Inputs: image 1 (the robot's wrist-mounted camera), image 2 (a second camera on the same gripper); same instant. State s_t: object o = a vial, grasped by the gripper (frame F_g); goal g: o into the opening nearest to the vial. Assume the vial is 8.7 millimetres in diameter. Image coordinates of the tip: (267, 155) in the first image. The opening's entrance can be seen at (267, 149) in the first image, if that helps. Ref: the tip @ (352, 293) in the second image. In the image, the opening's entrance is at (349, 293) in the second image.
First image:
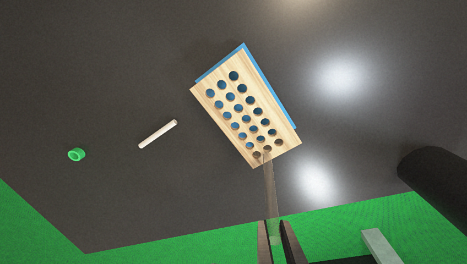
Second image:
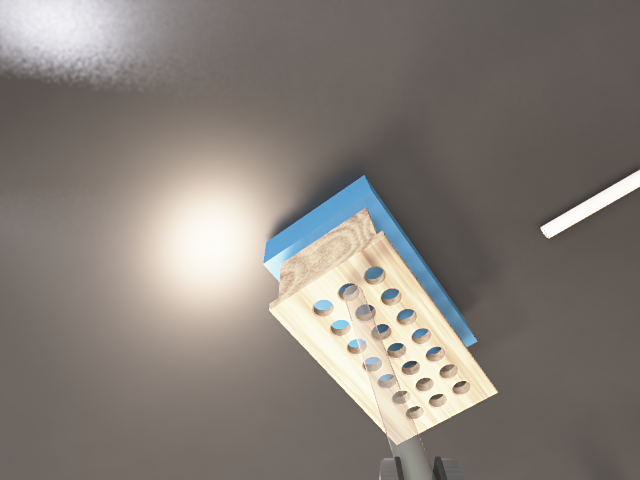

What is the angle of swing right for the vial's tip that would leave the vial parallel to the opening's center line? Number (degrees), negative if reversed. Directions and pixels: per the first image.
-3.9
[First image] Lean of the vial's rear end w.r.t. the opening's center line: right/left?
Left
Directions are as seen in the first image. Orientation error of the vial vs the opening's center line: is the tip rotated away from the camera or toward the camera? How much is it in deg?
Away, 1.3 degrees
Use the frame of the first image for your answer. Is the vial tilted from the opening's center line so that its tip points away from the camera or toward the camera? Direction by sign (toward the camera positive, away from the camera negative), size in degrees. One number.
-1.3
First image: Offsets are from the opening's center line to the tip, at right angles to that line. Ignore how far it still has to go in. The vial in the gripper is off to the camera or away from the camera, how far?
Away from the camera, 3.7 mm.
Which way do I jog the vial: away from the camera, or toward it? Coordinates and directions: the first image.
toward
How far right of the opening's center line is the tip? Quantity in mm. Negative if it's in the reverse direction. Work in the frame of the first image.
-1.8
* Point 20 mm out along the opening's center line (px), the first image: (269, 159)
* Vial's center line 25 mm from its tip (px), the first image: (268, 169)
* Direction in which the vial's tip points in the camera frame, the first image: [0.12, -0.42, 0.90]
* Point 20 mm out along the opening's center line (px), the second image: (354, 319)
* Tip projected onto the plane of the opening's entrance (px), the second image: (351, 285)
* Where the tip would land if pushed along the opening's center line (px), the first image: (266, 152)
